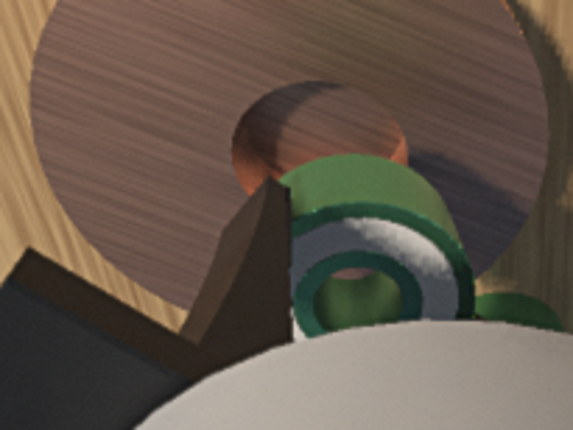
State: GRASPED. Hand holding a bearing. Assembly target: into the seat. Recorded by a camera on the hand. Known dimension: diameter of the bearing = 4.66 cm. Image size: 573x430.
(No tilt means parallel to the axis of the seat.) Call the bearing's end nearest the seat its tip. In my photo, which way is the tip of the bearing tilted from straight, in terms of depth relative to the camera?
Away from the camera
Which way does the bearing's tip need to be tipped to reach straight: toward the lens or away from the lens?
Toward the lens, by 7°.
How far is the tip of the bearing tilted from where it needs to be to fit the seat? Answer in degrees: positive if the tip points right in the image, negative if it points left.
-6°
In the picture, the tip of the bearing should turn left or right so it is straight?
right
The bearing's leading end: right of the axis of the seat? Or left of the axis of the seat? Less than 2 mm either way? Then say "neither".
right
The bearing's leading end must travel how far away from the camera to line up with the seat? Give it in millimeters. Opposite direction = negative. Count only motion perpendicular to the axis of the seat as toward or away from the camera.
-1
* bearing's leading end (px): [349, 246]
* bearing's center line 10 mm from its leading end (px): [353, 275]
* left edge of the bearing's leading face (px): [246, 242]
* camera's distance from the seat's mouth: 17.5 cm
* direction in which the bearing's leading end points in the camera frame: [0.01, -0.35, 0.94]
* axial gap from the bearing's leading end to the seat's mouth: 31 mm
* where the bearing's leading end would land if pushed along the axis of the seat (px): [352, 165]
